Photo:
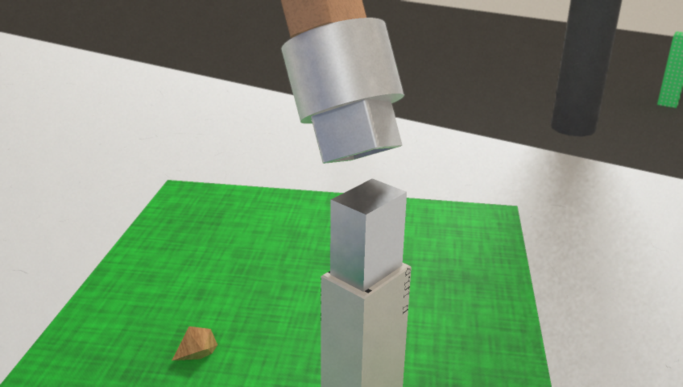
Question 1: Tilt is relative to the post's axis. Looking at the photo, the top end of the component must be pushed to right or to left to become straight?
right

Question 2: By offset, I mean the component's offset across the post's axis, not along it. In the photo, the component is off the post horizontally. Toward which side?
The left side

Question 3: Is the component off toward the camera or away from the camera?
away from the camera

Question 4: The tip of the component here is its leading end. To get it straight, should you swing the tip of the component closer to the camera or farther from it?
farther

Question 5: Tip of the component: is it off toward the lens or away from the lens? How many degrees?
Toward the lens, 28°
